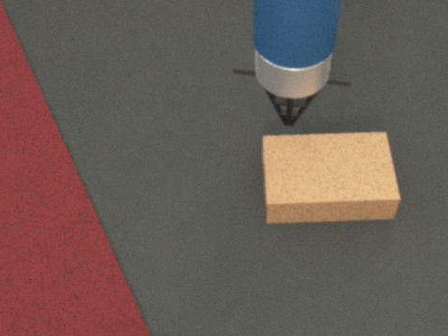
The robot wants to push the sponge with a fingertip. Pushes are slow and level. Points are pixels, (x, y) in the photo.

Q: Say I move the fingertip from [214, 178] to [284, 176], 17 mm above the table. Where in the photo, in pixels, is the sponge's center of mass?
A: [327, 176]

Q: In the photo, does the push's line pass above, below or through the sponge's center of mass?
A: Through it

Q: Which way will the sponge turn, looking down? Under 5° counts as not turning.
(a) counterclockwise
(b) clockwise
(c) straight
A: c
